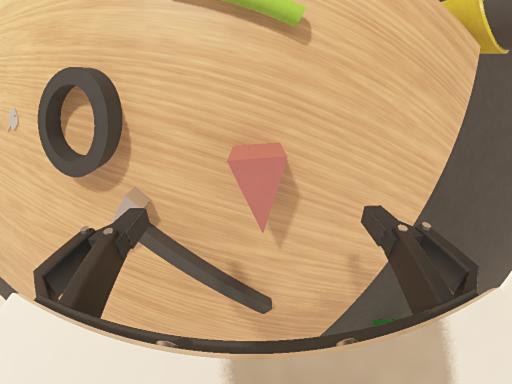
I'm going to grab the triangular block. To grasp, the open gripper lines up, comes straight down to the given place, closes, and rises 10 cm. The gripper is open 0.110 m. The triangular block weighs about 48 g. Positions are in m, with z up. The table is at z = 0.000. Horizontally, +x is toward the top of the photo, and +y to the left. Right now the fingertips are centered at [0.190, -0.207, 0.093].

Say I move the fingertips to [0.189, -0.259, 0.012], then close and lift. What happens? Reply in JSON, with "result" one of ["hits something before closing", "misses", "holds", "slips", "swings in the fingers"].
{"result": "hits something before closing"}

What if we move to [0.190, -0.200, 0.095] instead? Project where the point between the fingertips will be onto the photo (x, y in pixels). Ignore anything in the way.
[239, 218]

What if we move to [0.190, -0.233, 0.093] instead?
[309, 216]

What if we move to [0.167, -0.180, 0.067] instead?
[211, 225]

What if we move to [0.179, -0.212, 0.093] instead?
[265, 234]
